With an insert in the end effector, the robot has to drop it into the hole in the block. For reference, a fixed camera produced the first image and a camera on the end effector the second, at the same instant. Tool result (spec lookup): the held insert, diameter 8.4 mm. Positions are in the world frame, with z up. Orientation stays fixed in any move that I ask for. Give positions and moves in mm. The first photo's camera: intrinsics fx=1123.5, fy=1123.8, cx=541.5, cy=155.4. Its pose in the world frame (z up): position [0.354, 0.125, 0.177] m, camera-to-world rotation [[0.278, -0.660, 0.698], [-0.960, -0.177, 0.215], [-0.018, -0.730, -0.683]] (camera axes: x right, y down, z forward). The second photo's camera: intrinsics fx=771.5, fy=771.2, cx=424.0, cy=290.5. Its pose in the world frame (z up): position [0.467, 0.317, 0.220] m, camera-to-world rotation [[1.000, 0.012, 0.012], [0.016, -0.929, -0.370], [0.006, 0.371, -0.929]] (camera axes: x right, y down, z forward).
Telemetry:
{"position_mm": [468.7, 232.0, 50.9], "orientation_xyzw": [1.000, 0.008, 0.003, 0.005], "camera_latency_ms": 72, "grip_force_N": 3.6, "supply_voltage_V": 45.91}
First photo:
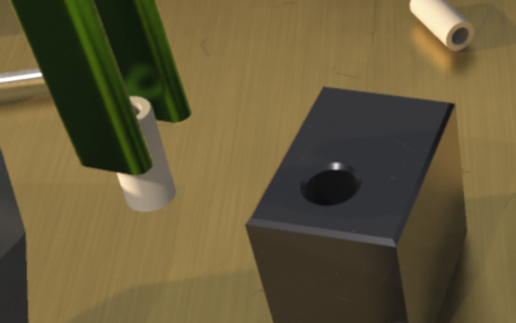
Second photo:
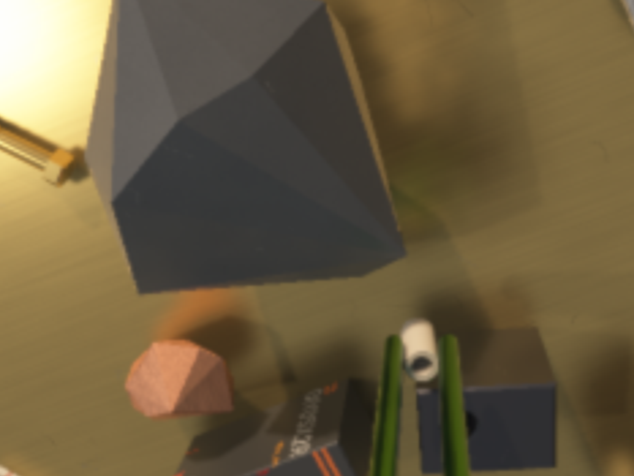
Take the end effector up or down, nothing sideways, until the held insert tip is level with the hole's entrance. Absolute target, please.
[468.7, 232.0, 49.6]

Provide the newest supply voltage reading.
45.91 V

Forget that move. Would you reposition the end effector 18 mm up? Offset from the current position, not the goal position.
[0.0, 0.0, 18.0]
